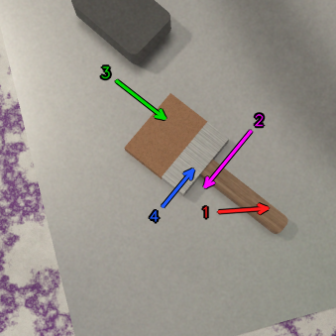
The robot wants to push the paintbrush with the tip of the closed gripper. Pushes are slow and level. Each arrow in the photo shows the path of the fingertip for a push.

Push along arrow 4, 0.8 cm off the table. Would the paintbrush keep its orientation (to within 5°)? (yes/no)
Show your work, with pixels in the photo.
The push goes from (163, 206) to (192, 170).
In the photo, it goes mostly up.
The center of mass is at (198, 161).
The push's line passes through the center of mass.
Pushing up, through the center of mass, slides it with almost no turn.
Answer: yes
